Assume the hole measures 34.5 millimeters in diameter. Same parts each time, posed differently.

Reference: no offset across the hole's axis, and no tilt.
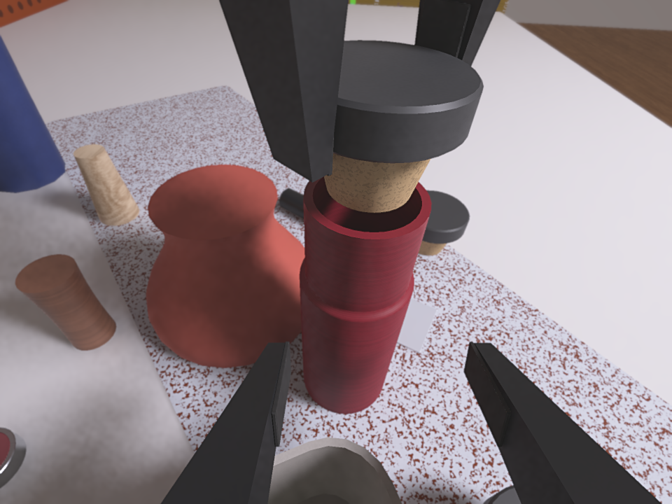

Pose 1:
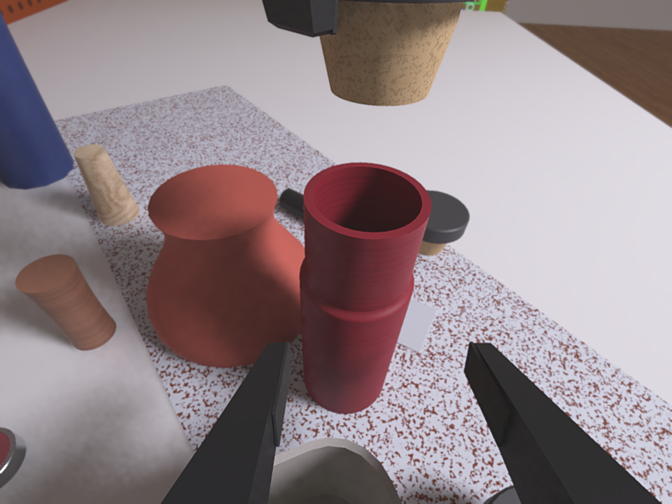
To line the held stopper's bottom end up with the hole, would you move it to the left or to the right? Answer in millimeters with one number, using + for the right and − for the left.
1
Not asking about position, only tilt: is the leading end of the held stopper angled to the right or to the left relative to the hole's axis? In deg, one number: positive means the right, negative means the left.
2
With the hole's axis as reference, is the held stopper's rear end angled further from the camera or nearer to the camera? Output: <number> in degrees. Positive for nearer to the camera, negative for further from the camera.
-4
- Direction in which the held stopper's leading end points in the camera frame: [-0.01, 0.76, 0.66]

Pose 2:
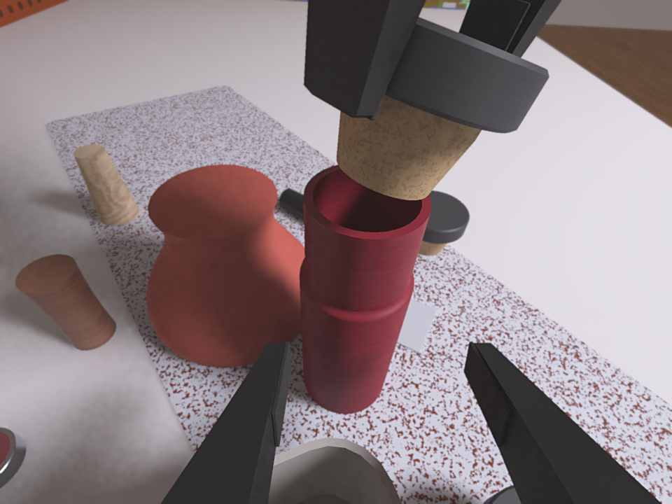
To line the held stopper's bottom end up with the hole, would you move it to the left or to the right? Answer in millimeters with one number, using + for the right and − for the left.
-4
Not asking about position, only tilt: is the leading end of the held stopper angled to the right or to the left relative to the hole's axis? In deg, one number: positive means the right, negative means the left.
-14
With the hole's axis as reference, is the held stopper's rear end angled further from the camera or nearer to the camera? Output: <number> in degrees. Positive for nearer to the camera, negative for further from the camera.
-11
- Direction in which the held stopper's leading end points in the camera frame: [-0.31, 0.77, 0.56]

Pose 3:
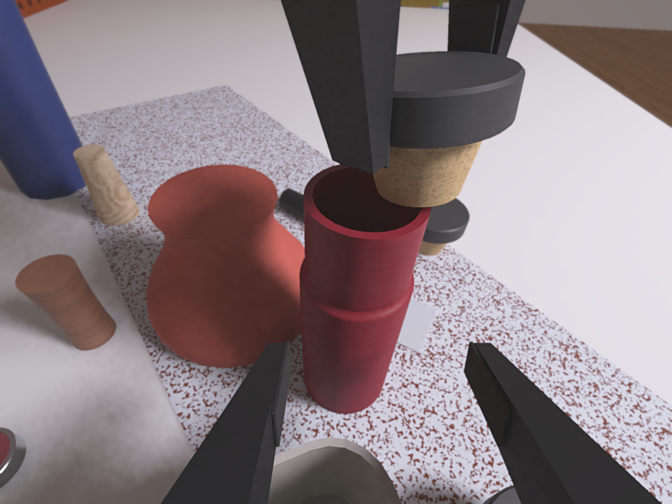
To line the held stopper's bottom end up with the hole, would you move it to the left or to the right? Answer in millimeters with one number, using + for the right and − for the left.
-15
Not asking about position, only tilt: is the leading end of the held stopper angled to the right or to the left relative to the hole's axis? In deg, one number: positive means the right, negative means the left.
9
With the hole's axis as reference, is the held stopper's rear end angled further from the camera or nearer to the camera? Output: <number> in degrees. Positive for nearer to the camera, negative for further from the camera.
-5
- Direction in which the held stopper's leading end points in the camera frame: [0.08, 0.79, 0.61]

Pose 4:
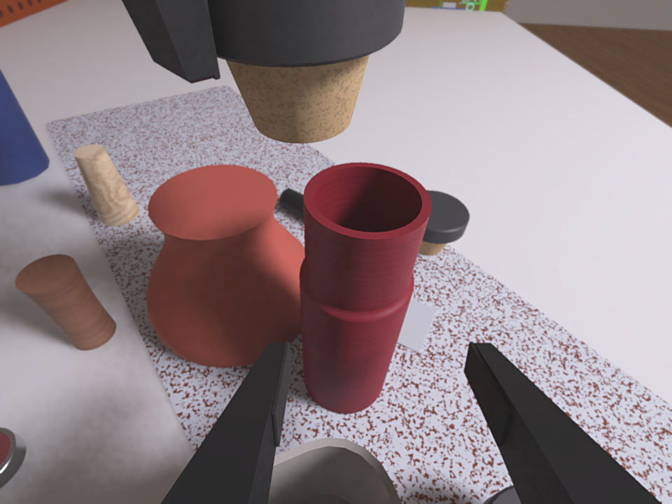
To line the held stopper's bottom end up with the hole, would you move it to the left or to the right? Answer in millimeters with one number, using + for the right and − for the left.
20
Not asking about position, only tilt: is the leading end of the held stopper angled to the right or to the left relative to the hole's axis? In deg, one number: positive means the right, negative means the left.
3
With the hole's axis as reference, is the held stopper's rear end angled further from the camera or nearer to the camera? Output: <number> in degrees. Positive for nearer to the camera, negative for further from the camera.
4
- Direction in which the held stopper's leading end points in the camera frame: [0.00, 0.66, 0.75]
